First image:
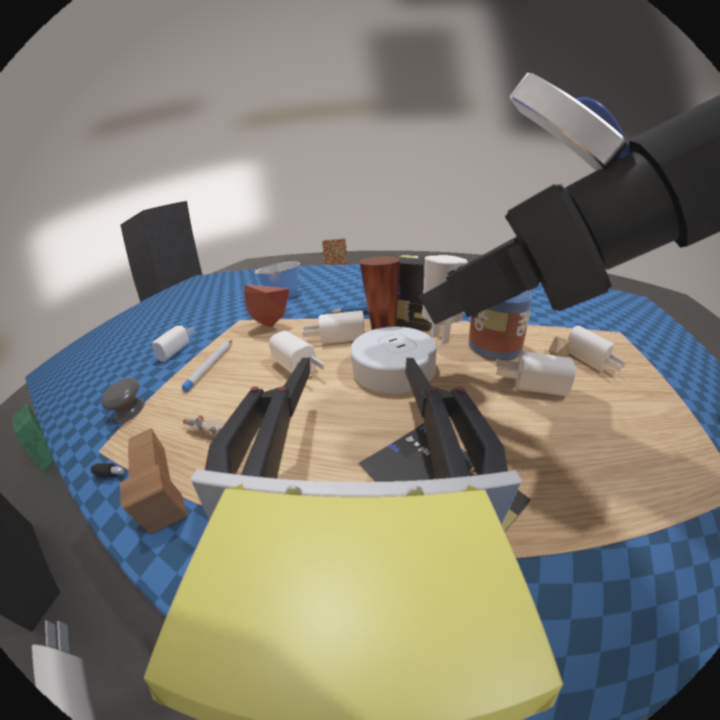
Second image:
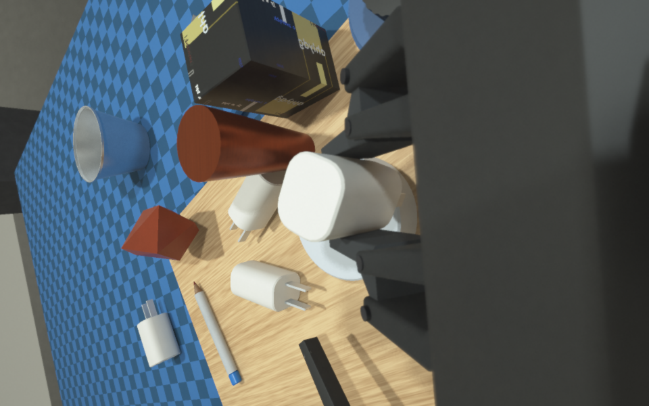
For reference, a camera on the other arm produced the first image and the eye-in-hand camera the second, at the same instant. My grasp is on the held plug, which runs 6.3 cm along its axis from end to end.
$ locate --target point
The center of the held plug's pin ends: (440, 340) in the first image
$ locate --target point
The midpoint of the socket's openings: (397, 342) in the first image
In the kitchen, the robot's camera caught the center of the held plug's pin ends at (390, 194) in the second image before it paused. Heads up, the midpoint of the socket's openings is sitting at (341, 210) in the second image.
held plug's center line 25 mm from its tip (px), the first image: (443, 310)
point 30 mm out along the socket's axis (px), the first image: (395, 309)
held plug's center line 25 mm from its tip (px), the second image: (365, 195)
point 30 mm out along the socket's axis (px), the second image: (306, 216)
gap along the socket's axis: 9.0 mm
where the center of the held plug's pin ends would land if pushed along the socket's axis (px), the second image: (399, 193)
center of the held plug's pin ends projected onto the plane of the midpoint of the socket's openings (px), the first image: (439, 350)
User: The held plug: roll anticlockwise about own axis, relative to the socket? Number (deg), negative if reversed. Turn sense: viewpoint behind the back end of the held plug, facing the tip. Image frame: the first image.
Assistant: -1
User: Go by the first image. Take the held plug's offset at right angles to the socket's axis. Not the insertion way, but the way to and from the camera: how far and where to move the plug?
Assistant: 11.3 mm farther from the camera
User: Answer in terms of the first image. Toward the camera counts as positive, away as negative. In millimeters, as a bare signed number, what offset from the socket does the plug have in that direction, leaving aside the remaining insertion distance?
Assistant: 11.3
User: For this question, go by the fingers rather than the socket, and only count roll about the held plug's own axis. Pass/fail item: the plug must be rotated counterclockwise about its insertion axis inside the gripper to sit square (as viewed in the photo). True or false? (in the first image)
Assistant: True
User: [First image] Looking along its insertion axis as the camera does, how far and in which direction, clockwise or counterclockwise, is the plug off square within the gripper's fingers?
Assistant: It's 26° clockwise off square in the fingers.
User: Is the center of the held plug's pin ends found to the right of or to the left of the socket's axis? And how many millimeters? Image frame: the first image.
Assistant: 34.7 mm right
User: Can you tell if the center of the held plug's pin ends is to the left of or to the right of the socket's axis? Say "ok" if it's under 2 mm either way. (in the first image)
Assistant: right
